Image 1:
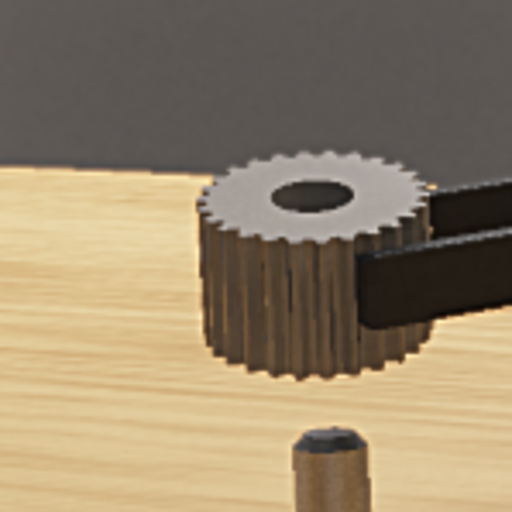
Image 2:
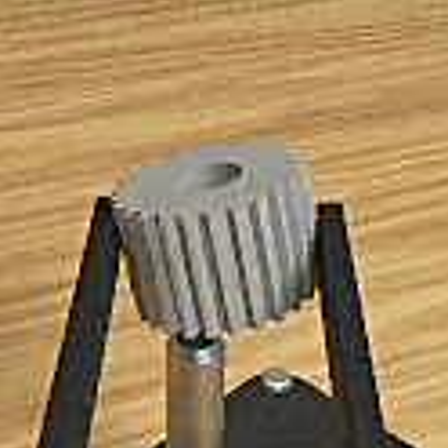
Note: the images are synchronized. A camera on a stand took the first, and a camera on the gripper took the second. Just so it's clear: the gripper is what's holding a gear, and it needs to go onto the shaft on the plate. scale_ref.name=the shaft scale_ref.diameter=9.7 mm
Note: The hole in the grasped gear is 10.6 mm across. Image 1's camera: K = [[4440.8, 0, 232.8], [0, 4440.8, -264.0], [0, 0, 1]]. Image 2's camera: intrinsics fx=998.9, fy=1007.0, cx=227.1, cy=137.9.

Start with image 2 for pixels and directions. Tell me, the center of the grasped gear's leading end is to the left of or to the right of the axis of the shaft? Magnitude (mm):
Right, 5.2 mm
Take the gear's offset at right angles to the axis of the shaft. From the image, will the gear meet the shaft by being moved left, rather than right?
Yes
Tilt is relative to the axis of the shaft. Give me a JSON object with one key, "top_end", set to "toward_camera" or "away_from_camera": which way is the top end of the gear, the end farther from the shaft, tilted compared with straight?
{"top_end": "away_from_camera"}
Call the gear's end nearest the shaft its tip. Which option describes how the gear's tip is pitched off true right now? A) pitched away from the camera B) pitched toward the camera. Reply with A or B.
B
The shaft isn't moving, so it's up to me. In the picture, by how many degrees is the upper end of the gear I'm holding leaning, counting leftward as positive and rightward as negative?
11.7°
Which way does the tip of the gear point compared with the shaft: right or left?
Right
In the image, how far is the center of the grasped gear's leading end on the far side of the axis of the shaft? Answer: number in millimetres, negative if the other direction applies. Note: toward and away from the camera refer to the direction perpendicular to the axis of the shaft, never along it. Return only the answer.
-2.7
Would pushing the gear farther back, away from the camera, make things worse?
No
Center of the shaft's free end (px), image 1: (329, 432)
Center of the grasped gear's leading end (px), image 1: (318, 331)
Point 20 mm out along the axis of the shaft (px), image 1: (321, 275)
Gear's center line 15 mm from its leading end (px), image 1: (313, 222)
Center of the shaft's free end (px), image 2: (195, 337)
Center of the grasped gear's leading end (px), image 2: (229, 287)
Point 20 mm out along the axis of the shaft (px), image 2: (197, 231)
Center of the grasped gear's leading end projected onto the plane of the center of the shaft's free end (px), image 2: (227, 348)
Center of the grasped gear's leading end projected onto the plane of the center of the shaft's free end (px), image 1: (323, 423)
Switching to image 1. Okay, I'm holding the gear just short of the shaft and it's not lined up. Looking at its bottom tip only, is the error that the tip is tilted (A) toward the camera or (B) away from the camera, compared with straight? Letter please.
B
